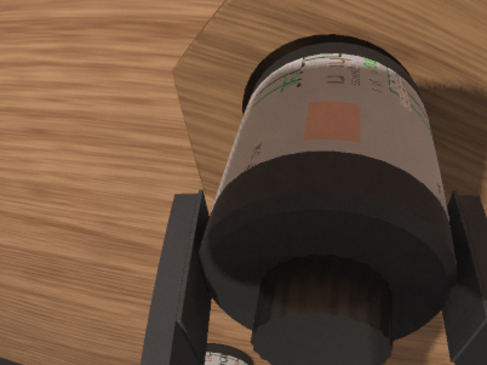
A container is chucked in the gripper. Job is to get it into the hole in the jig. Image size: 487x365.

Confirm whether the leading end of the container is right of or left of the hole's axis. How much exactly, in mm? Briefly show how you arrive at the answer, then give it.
Leading end at (336, 120), hole at (331, 117)
Gap along the axis ≈ 1.6 mm
Pushed straight in, it lands at (337, 117)
Its miss has a component of 5.7 px right
Scale that way ≈ 3.37 px/mm
Offset = 5.7 / 3.37 = 1.7 mm
So: right, 1.7 mm
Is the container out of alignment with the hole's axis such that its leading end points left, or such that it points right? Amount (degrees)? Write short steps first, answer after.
Leading end at (336, 120)
50 mm back along its center line: (328, 252)
If it were straight, that would be at (328, 252)
The difference has a component of 0.0 px right
At about 4.71 px/mm, that's 0.0 / 4.71 = 0.0 mm
Its rear end leans asin(0.0 / 50) = 0° that way
So: 0°
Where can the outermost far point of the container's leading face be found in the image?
(332, 180)
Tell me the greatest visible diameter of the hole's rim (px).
179 px
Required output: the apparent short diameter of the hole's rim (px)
148 px
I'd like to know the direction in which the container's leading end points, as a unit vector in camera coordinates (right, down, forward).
[0.10, -0.77, 0.64]
